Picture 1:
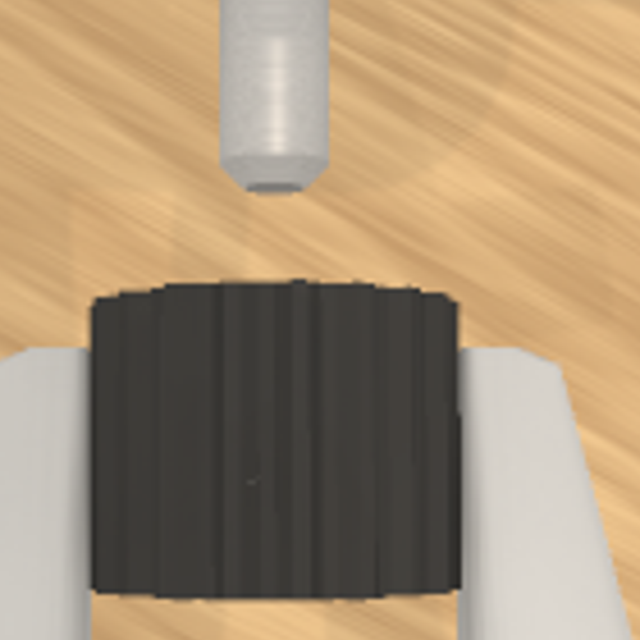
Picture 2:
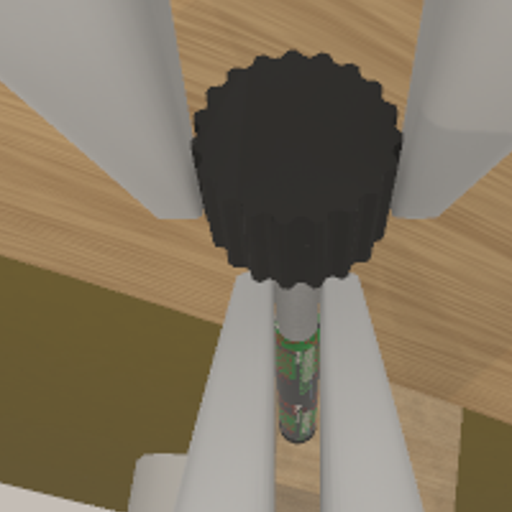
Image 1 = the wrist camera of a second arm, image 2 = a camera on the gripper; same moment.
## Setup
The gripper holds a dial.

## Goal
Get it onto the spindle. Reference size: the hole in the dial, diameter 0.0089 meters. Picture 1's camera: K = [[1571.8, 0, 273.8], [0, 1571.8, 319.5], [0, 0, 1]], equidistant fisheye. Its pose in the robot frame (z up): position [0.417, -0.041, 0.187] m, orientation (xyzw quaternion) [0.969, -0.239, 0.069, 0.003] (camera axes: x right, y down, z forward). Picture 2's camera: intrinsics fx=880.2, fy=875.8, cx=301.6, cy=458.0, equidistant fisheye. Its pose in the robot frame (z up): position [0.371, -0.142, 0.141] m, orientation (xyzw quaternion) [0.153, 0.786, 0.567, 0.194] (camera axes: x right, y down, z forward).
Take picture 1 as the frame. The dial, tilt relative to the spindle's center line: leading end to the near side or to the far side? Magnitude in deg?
near side, 0.1°
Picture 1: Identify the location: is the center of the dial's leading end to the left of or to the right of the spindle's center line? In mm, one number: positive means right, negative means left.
0.0
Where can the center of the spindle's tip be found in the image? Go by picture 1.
(274, 188)
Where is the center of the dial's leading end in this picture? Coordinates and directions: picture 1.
(274, 305)
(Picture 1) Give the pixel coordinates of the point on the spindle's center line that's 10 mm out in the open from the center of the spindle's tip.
(274, 316)
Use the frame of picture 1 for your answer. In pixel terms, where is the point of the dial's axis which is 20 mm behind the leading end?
(275, 566)
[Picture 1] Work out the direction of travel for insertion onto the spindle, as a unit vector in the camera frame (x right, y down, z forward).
[0.00, -0.99, 0.12]
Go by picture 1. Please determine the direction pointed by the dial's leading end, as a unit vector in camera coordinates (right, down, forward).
[0.00, -0.99, 0.11]
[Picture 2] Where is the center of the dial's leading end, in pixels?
(297, 207)
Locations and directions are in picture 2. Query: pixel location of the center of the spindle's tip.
(297, 233)
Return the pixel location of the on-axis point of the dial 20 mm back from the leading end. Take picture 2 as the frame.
(296, 138)
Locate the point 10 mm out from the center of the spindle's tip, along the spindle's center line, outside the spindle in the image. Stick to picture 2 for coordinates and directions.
(297, 204)
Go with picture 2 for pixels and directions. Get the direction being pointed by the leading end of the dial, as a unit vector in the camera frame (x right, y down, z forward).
[0.00, 0.20, 0.98]
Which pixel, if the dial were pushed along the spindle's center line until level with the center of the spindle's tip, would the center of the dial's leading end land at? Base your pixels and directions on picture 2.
(297, 232)
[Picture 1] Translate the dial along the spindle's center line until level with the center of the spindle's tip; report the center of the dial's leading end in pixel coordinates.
(274, 188)
